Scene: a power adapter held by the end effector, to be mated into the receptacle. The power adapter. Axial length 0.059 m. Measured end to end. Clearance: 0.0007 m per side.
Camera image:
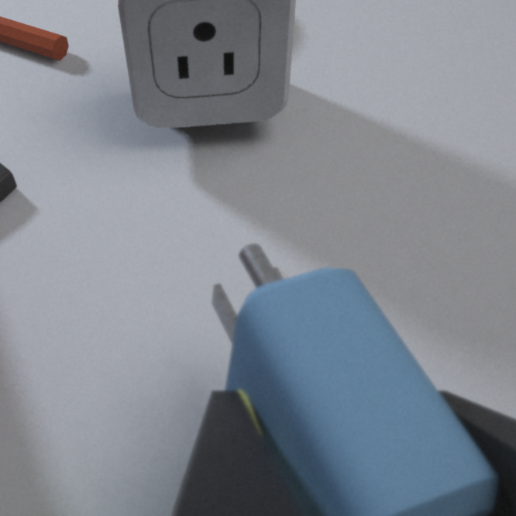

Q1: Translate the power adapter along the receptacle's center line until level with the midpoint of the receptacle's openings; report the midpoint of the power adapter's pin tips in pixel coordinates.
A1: (221, 49)
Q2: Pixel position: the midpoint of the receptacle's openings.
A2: (205, 50)
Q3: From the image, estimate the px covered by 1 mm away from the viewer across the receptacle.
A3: 3.1
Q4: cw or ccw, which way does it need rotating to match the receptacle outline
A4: ccw
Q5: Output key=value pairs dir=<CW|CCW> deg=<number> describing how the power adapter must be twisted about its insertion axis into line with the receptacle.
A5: dir=CCW deg=6
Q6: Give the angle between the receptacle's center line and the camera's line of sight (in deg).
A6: 36 deg
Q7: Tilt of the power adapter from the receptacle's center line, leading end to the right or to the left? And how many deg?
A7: Left, 19 deg
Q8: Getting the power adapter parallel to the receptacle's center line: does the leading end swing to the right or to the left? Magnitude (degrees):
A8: Right, 19 deg
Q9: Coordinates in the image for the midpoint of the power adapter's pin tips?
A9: (245, 268)
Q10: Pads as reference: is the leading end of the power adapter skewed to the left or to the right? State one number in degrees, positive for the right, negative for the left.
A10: -19
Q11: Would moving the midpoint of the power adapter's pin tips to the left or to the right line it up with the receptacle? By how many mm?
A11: Left, 4.4 mm
